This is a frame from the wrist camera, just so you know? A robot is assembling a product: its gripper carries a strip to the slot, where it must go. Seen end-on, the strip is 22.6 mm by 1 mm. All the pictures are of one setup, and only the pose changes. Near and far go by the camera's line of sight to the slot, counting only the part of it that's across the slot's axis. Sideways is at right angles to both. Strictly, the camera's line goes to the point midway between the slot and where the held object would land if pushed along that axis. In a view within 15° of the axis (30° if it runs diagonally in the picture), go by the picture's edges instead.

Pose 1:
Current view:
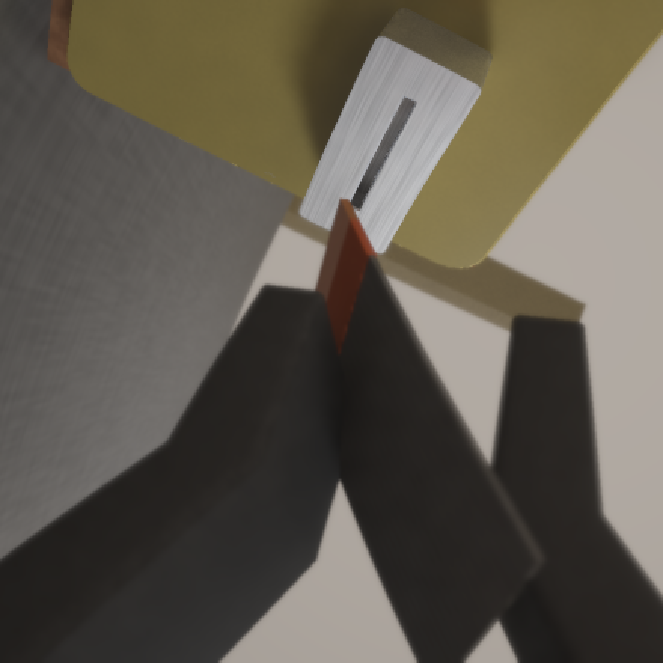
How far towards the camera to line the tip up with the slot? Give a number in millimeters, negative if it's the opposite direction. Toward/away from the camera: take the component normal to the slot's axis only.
-6.0
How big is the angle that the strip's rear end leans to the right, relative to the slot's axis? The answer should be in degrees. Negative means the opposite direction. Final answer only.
27
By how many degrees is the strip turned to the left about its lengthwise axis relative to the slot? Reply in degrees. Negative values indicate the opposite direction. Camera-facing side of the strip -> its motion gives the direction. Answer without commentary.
5
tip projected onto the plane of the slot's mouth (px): (393, 128)

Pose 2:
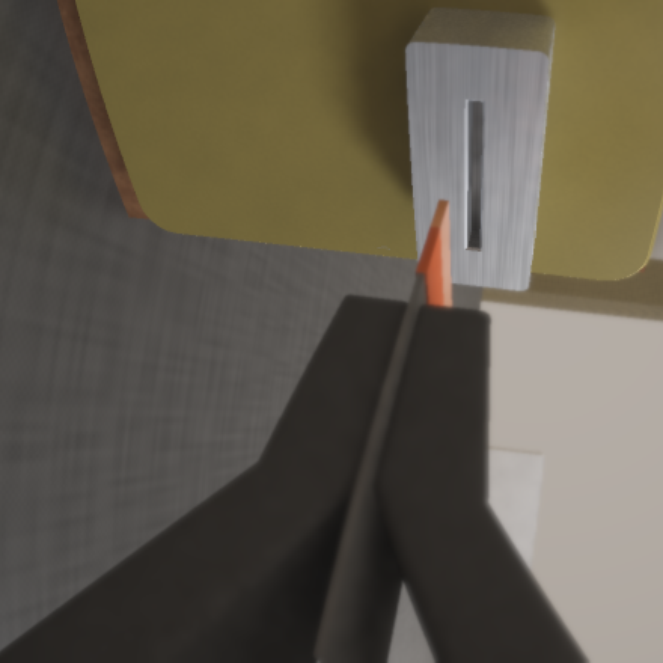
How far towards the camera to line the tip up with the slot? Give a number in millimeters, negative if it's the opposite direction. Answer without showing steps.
0.0
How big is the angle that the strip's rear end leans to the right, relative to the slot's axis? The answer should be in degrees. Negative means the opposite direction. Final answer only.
0
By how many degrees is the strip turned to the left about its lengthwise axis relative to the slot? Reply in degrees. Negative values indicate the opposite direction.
0
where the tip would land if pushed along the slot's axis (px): (473, 181)

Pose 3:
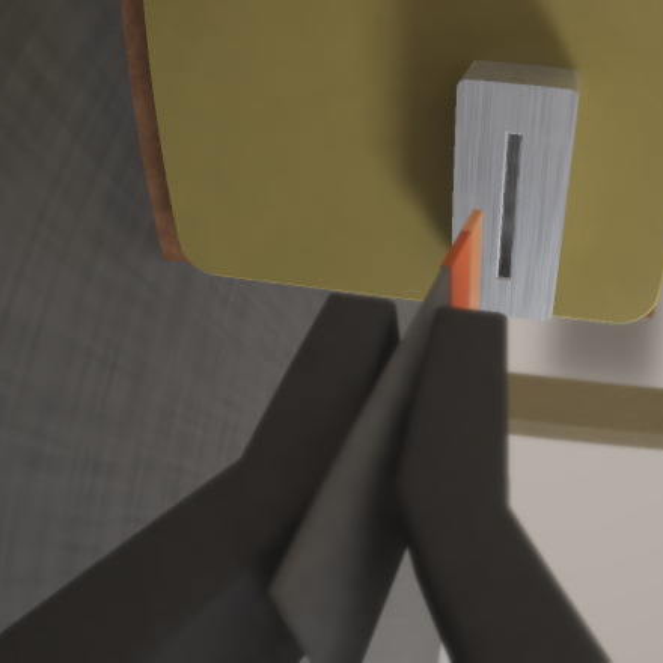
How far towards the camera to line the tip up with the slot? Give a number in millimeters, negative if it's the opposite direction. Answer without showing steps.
-2.2
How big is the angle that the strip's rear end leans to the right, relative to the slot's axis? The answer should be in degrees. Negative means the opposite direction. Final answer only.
-7
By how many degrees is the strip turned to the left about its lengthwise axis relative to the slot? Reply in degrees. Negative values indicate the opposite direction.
0
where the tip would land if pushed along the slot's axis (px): (503, 195)

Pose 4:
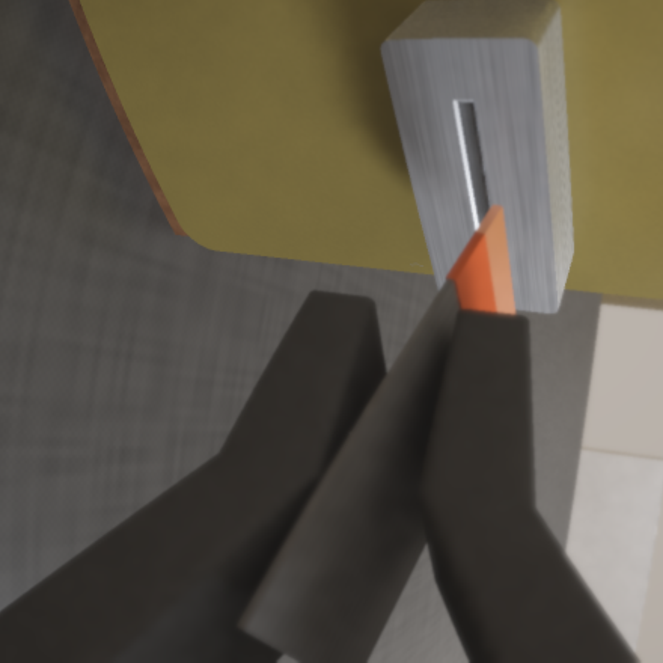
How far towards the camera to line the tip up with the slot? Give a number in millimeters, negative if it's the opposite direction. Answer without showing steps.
2.2
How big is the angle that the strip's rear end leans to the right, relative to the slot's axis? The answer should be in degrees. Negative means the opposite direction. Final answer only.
-7
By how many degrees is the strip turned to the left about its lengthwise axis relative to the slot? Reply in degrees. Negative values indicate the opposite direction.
-1
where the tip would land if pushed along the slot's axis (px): (529, 229)

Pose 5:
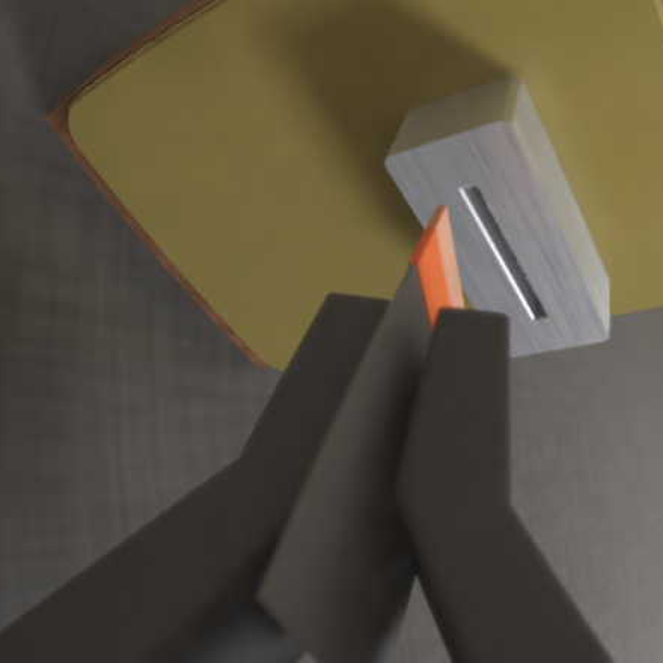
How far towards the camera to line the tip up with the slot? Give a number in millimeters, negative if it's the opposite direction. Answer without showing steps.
-5.1
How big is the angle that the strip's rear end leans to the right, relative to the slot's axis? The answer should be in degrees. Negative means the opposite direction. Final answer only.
-4
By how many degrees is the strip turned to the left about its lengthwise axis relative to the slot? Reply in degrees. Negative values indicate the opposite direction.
-16
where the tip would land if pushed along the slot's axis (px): (476, 221)

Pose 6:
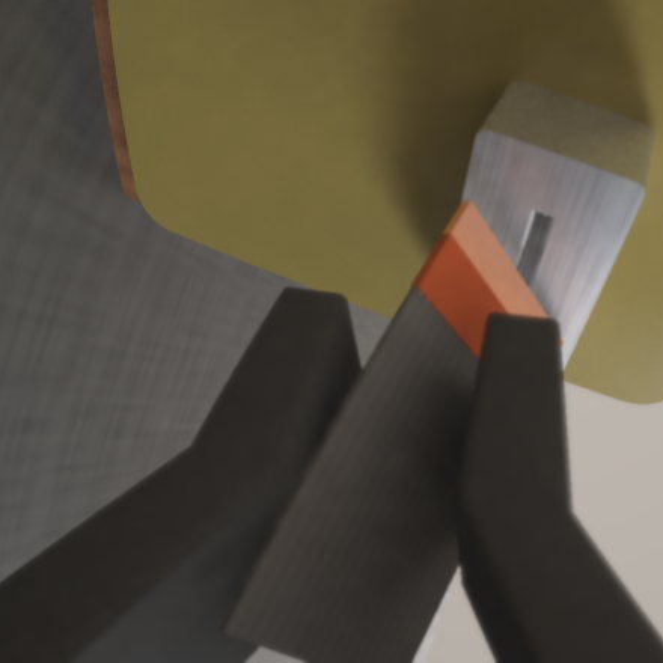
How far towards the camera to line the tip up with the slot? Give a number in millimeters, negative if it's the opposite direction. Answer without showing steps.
-4.4
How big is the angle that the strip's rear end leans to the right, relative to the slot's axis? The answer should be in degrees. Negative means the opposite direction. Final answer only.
-5
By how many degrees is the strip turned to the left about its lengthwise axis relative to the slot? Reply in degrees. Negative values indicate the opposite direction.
36
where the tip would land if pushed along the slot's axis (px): (524, 266)
